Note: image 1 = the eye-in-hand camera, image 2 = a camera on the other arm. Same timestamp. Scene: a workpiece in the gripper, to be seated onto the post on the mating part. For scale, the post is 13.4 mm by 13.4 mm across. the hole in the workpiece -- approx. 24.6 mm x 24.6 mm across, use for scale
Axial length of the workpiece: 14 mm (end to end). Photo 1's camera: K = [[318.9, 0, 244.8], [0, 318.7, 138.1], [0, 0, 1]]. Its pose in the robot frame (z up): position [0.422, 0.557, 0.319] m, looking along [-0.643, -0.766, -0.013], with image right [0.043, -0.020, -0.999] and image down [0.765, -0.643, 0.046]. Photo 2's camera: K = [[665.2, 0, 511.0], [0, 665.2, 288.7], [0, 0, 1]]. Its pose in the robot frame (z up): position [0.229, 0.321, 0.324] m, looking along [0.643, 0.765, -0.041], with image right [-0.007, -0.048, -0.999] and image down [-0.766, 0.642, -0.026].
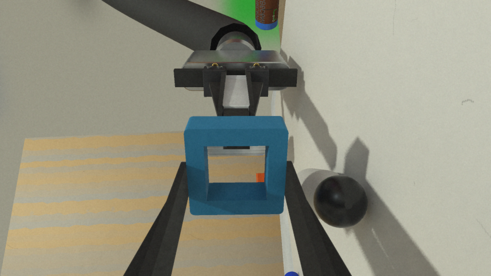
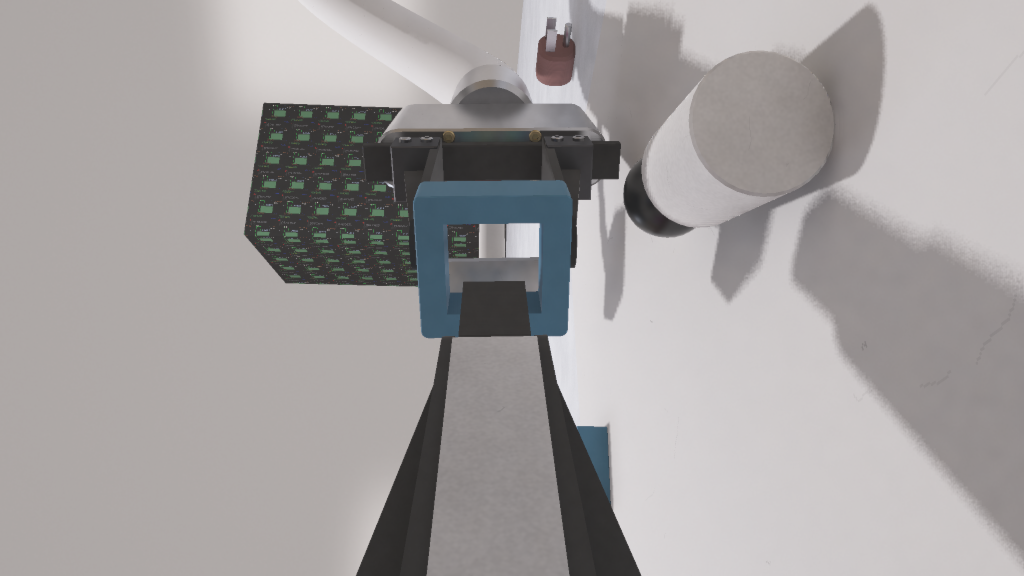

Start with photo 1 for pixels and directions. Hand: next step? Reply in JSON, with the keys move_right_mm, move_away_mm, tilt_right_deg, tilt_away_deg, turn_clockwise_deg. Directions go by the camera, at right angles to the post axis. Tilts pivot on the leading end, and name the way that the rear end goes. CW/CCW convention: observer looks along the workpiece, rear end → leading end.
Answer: {"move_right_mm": 0.0, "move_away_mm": 0.0, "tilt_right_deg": 0, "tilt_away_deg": 0, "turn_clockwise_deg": 0}
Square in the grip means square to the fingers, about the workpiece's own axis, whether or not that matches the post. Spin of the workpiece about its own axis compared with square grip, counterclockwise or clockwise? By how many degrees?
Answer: 0.0°
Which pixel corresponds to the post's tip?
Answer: [236, 138]
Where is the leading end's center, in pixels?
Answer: [236, 158]
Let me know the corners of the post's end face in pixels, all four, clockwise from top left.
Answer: [226, 129], [246, 129], [246, 147], [226, 147]
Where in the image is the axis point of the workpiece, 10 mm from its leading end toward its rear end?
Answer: [236, 169]
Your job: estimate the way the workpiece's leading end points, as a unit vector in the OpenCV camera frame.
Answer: [-0.03, -0.41, 0.91]
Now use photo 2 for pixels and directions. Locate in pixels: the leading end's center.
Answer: [493, 270]
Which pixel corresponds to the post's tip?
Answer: [494, 305]
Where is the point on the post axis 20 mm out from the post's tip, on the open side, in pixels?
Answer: [493, 270]
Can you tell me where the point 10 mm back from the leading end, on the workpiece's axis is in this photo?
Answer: [493, 255]
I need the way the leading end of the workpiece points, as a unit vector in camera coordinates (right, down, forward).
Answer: [0.03, 0.41, -0.91]
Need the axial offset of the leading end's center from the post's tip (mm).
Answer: 20.4 mm
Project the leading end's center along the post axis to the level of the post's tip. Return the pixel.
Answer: [494, 305]
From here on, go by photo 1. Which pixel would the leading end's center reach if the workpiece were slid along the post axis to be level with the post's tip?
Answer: [236, 138]
